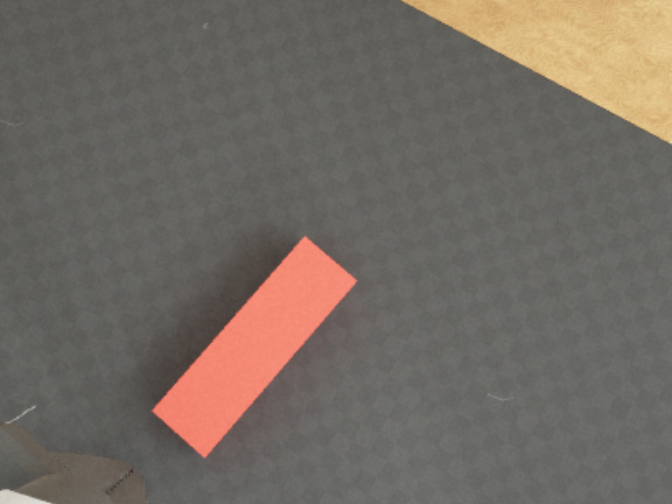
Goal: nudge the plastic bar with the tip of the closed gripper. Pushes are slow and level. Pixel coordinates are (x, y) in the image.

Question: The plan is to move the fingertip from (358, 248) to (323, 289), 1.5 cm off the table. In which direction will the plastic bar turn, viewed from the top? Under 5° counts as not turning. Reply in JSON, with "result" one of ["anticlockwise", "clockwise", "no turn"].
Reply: {"result": "no turn"}
